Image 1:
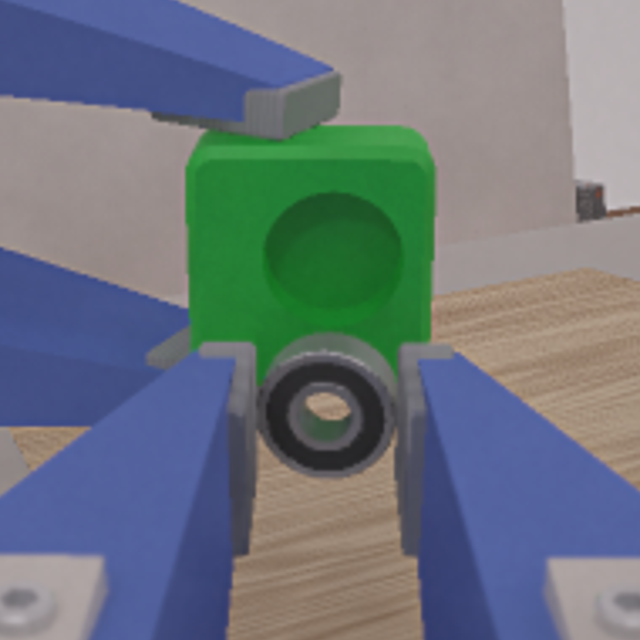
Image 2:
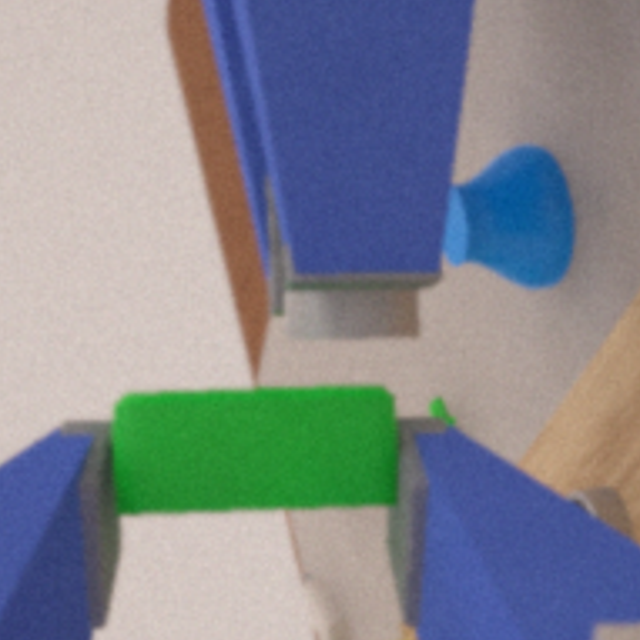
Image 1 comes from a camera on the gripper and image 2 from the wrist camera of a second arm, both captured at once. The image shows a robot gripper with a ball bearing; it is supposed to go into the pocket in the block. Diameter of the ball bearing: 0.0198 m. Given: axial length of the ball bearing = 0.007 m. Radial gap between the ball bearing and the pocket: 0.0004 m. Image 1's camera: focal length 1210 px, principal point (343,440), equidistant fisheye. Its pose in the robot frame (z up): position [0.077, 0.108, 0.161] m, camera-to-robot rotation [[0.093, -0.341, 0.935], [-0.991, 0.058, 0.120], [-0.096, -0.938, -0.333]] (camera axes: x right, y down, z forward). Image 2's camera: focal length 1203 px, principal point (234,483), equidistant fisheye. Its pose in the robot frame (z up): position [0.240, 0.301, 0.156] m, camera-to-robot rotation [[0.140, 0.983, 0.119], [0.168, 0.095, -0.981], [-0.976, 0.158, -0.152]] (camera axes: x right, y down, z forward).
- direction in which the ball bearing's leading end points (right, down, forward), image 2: [0.03, 0.99, 0.13]
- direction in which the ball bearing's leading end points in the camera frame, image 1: [0.11, -0.44, 0.89]
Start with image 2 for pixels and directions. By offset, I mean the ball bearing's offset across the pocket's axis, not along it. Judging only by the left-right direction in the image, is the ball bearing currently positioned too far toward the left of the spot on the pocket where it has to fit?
No
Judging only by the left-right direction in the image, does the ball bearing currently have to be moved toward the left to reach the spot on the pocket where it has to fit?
Yes
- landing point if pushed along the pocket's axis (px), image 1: (331,374)
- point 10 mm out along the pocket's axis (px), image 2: (230,329)
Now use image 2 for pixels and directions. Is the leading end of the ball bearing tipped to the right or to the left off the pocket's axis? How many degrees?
0.6 degrees left
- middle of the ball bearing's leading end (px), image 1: (331,396)
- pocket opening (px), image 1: (333,260)
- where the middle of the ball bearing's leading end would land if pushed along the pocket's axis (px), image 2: (355,394)
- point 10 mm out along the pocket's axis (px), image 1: (333,283)
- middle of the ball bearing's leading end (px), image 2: (352,338)
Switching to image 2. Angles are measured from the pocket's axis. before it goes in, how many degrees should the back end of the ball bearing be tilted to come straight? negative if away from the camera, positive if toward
-6.7°
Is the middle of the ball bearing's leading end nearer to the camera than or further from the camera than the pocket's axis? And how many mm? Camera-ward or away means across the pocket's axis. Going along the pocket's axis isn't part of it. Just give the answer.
1.6 mm further
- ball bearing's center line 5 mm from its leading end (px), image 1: (327,410)
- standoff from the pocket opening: 8.2 mm
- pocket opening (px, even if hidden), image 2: (232,397)
